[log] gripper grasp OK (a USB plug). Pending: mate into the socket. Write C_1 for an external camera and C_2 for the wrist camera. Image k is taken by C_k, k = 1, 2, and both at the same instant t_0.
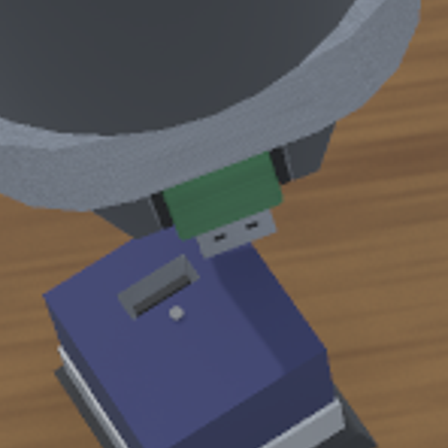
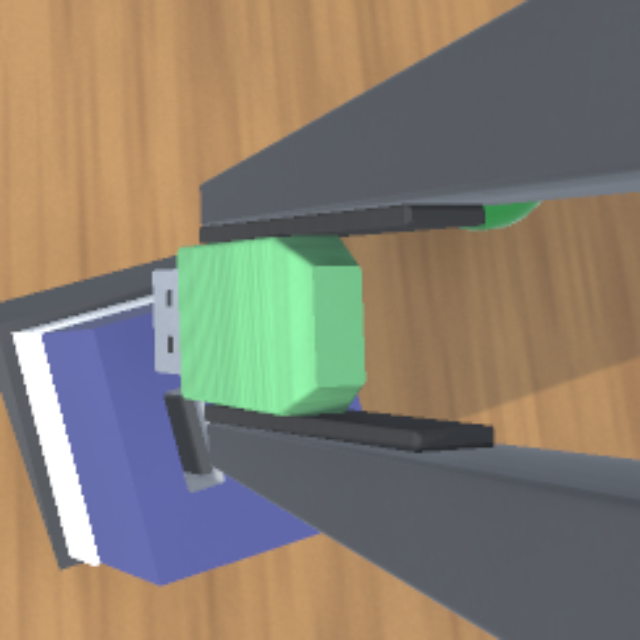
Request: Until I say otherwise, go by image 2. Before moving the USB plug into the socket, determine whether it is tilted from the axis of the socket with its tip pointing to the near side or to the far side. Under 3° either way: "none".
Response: none
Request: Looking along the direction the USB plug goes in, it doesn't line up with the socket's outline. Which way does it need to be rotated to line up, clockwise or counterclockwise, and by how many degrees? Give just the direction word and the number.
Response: counterclockwise 13
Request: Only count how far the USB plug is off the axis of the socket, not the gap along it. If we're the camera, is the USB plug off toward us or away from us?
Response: toward us
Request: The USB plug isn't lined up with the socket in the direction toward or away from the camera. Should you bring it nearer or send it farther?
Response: Farther
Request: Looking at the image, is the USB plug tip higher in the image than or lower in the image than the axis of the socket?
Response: higher
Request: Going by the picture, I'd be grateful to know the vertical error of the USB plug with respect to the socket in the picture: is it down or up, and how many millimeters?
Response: Up, 13.9 mm
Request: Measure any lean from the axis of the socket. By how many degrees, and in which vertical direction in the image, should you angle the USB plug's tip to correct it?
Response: 3° down
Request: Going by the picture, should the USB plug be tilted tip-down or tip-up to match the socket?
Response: tip-down
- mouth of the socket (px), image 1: (158,286)
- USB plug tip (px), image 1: (235,233)
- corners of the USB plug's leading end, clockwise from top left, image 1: (194,234), (267,206), (277,232), (204,259)
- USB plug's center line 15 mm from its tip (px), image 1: (222,194)
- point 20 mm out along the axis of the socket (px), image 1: (144,236)
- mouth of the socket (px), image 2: (194,437)
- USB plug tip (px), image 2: (170,320)
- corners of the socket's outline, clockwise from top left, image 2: (162,393), (198,382), (225,482), (189,493)
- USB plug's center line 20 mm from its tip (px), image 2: (237,322)
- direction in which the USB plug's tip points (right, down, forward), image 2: [-0.23, 0.06, 0.97]
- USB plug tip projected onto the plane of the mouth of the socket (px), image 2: (164,321)
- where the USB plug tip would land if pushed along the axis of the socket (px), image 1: (237,238)
